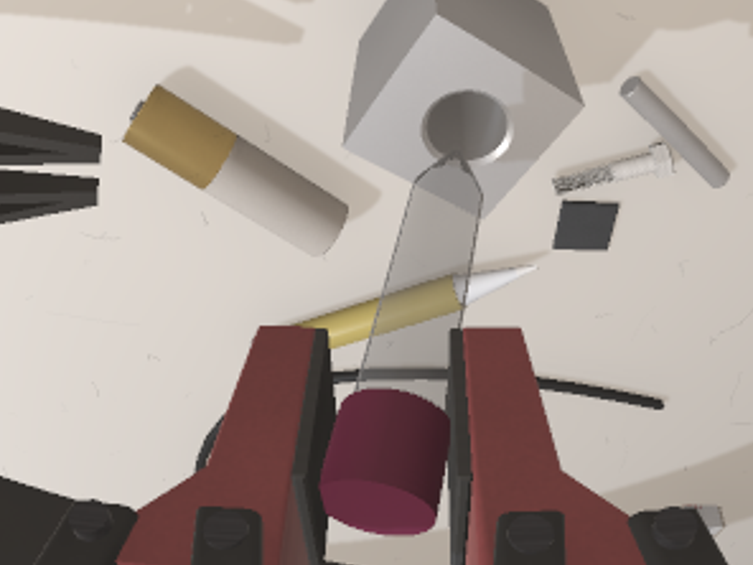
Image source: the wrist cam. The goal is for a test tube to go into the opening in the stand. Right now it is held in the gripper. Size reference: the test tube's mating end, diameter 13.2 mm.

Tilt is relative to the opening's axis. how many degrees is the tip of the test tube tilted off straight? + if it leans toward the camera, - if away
+1.7°
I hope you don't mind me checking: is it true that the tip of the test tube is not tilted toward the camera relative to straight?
No
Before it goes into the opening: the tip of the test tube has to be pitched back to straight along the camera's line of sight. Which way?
Away from the lens
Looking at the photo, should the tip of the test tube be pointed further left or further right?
It should be pointed further left.
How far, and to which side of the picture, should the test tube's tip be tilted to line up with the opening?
10.1° to the left
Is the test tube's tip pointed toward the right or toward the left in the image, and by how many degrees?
Toward the right, 10.1°
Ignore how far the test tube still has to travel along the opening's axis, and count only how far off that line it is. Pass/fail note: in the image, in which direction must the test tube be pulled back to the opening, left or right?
Right
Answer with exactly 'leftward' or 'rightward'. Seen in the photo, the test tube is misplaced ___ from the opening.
leftward
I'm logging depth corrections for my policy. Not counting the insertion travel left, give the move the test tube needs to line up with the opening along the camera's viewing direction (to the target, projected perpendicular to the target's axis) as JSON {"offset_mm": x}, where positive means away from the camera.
{"offset_mm": -2.9}
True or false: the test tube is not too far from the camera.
False
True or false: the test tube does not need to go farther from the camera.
True
